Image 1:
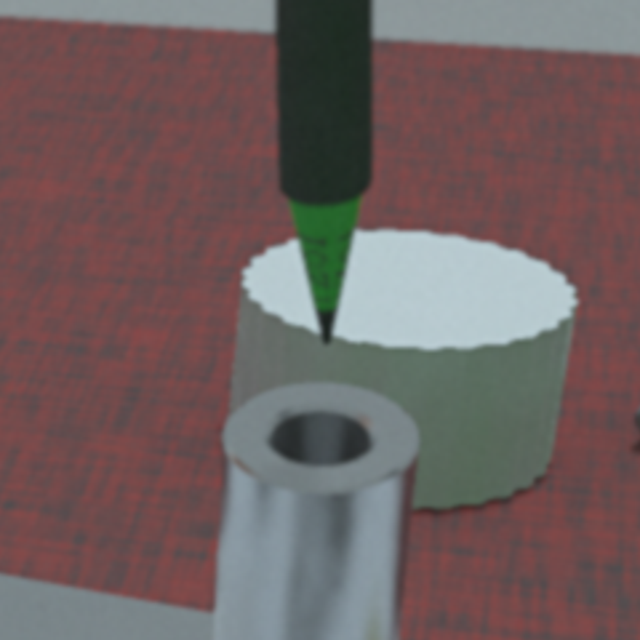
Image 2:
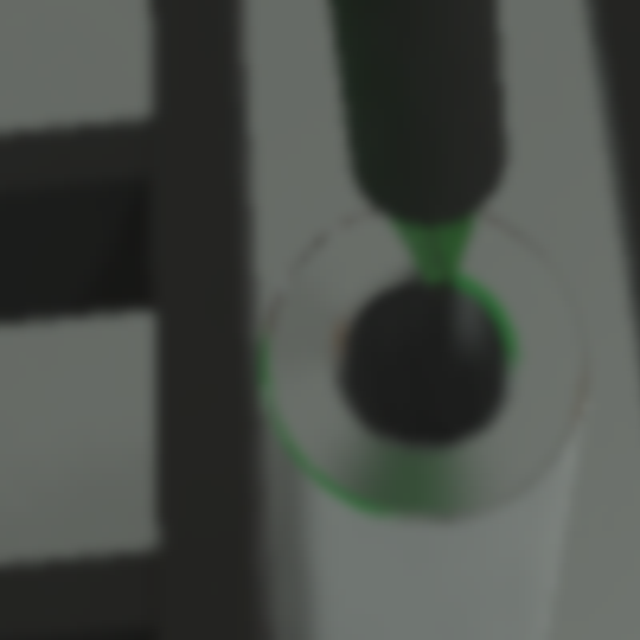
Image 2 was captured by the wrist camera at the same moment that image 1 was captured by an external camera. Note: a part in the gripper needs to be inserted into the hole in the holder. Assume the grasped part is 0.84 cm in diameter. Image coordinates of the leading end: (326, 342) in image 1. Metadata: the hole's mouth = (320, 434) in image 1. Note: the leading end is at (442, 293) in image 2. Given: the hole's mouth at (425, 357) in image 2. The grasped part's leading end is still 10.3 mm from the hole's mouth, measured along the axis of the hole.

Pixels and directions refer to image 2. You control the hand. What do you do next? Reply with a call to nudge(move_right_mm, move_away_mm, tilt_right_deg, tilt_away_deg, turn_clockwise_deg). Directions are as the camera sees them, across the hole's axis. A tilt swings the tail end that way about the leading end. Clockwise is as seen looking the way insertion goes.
nudge(-0.7, -0.2, 4, -3, 0)
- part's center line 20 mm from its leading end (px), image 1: (325, 165)
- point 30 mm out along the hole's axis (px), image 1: (340, 165)
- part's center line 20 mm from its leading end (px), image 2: (426, 139)
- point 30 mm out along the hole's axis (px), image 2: (438, 164)
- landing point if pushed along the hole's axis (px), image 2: (437, 355)
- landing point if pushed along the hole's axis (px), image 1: (320, 429)

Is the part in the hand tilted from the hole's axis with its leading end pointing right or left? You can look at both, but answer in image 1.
right

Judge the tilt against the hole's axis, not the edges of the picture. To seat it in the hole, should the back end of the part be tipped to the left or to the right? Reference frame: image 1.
right

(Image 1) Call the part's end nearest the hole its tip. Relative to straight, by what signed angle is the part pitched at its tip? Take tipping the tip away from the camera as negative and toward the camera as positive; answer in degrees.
-3°

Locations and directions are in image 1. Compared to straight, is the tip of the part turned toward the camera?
No
